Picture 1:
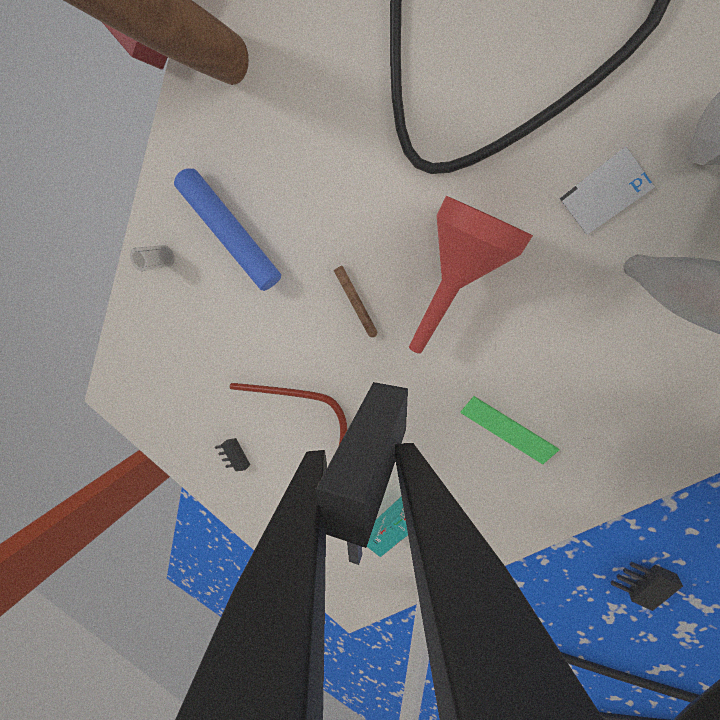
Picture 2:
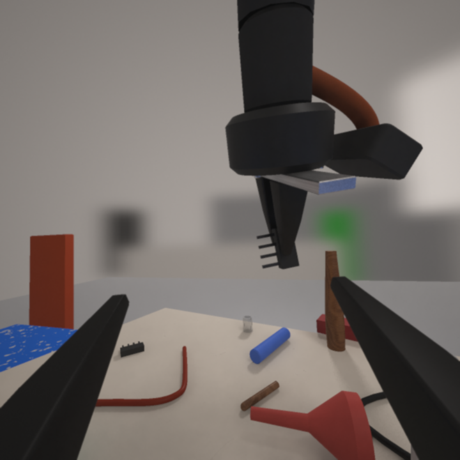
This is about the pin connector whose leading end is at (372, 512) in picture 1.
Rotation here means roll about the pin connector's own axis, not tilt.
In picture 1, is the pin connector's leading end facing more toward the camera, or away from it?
Away

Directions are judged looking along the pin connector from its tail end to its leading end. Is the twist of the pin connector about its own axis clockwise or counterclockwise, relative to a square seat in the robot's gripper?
Clockwise
